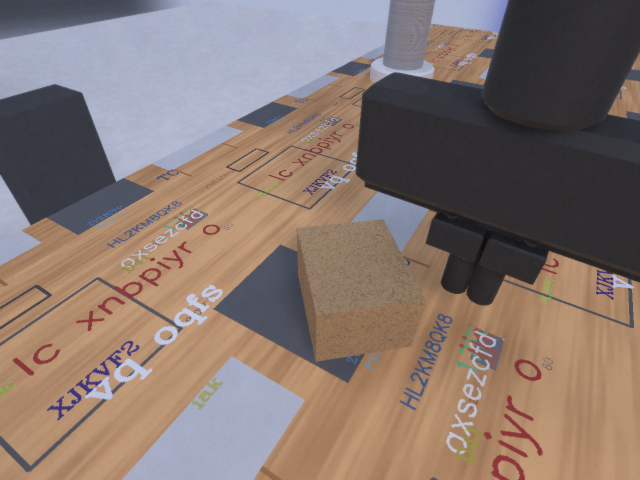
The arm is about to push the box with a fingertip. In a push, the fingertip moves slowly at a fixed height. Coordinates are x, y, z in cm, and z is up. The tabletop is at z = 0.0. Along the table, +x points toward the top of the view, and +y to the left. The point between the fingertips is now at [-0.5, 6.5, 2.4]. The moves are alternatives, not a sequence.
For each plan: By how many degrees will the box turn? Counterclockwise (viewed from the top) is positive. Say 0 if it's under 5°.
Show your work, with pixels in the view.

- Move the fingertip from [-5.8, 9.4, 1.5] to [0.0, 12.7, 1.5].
Center of mass: [352, 285]
Path: [434, 390] to [351, 291]
Looking along the push, its line passes 0.1 cm left of the center of mass.
That leaves almost no lever to turn it.
Answer: 0

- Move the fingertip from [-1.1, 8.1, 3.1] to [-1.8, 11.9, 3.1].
Center of mass: [352, 285]
Path: [443, 288] to [371, 298]
Looking along the push, its line passes 2.1 cm left of the center of mass.
Pushing on the left turns it clockwise.
Answer: -35

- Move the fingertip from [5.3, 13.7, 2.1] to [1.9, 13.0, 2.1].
Center of mass: [352, 285]
Path: [332, 225] to [345, 260]
The line of the push goes through the center of mass.
That leaves almost no lever to turn it.
Answer: 0
